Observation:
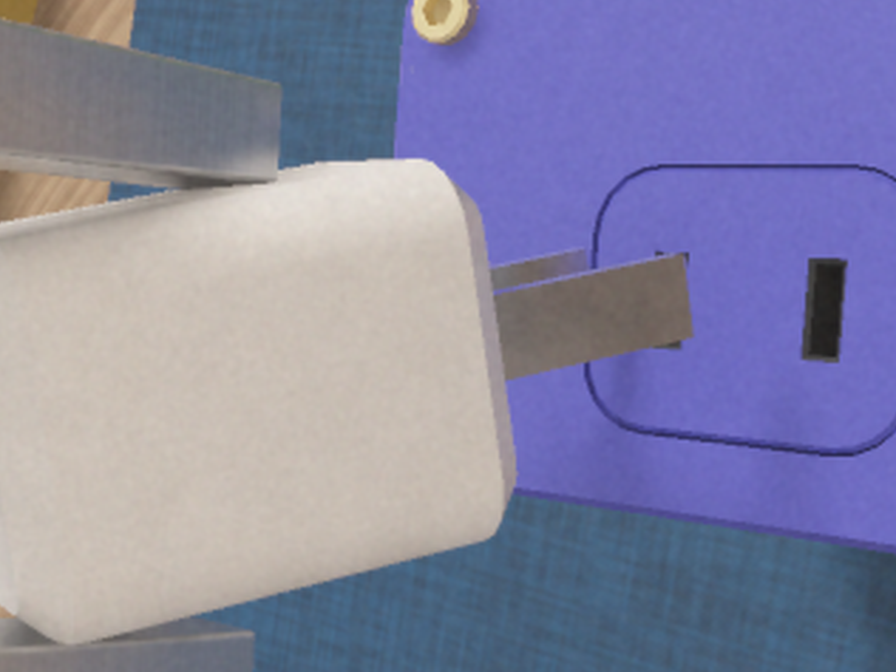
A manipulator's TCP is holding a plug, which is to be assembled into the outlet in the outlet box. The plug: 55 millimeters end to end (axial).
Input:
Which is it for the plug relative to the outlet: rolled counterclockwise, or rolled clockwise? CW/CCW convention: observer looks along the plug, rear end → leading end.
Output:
counterclockwise
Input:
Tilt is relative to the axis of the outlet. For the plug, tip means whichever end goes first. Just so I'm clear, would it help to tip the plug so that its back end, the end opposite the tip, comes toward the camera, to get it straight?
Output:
Yes
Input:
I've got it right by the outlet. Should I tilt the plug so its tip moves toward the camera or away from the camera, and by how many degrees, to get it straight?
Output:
Tip away from the camera, 25°
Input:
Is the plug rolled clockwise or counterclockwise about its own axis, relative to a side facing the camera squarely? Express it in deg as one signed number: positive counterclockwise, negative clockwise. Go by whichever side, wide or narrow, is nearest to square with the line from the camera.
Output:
-10
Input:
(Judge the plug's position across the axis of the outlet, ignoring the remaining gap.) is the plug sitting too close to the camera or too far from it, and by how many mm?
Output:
too far from the camera, 6 mm
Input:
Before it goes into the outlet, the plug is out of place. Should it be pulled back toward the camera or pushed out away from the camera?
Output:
Pulled back
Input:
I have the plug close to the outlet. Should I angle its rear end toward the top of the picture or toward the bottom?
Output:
Top
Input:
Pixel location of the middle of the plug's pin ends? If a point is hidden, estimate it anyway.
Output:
x=636, y=289
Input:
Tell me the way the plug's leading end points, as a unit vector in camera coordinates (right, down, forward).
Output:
[0.94, -0.20, 0.27]
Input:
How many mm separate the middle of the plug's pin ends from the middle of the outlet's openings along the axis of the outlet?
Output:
6 mm
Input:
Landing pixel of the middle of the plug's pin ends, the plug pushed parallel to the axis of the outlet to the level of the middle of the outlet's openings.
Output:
x=677, y=293
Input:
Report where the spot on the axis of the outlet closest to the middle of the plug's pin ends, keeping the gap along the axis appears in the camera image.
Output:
x=703, y=301
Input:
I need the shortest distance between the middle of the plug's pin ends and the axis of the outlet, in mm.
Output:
6 mm
